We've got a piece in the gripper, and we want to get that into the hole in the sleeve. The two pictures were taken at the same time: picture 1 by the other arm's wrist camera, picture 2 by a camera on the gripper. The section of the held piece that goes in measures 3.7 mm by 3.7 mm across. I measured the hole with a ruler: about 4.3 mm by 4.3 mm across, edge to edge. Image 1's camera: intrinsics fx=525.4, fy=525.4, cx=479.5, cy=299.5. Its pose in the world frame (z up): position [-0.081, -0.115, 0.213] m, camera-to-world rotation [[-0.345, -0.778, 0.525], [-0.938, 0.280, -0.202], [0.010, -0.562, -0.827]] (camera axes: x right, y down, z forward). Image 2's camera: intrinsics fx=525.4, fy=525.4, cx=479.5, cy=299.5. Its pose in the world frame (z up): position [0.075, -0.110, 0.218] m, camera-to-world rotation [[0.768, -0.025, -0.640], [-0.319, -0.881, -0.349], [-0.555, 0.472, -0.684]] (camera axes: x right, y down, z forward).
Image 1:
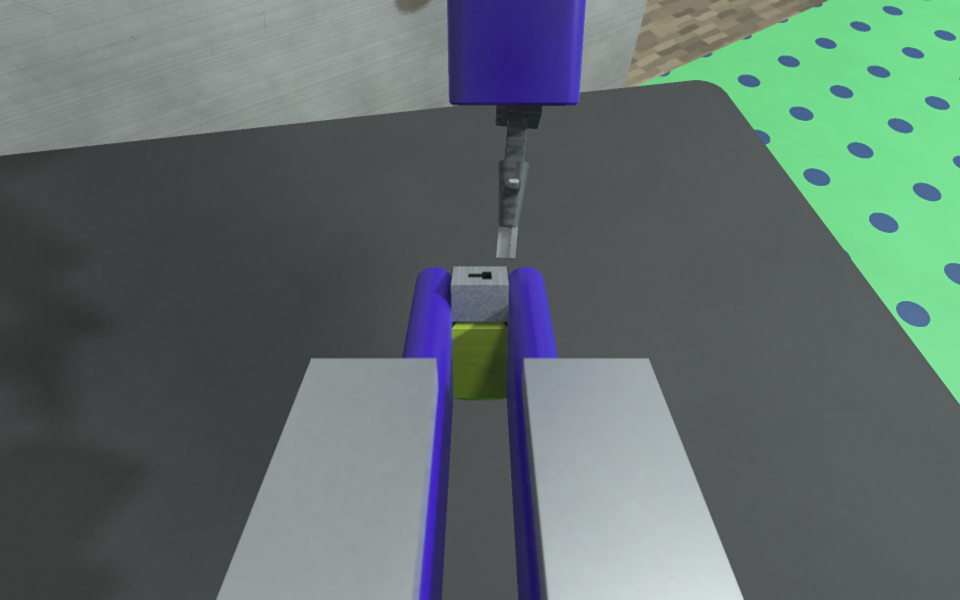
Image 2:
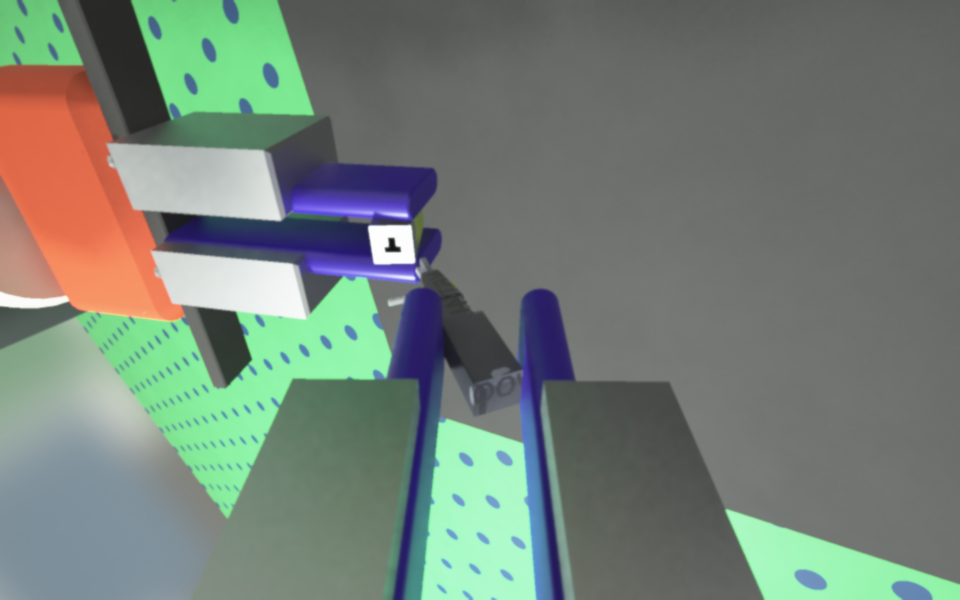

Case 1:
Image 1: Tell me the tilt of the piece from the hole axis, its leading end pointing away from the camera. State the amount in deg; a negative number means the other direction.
-23
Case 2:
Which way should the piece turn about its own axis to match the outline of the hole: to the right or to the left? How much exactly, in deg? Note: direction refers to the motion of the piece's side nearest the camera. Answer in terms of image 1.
right, 2°
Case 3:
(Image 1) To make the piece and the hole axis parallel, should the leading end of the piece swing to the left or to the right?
right
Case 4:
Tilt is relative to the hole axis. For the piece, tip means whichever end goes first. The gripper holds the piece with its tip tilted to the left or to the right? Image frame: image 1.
The tip is tilted to the left.
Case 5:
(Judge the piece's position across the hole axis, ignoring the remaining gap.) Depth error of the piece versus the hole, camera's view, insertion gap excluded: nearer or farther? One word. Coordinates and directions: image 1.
farther
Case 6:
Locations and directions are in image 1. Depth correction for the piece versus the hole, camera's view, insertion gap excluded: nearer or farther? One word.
nearer
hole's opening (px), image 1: (479, 275)
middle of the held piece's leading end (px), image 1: (505, 258)
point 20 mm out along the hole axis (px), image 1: (479, 166)
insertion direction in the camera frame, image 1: [0.00, 0.92, 0.38]
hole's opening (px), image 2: (392, 245)
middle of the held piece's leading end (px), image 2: (422, 264)
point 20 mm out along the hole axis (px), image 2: (378, 286)
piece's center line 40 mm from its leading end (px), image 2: (483, 367)
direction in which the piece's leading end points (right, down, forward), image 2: [-0.38, -0.56, 0.73]
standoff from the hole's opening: 1.0 mm
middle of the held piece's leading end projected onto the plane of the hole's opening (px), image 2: (423, 262)
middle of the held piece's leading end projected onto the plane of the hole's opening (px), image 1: (505, 263)
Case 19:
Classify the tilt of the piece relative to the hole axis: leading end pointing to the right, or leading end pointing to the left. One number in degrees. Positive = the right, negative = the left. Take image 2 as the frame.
-23
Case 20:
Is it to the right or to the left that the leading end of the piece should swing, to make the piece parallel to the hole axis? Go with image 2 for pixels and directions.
right
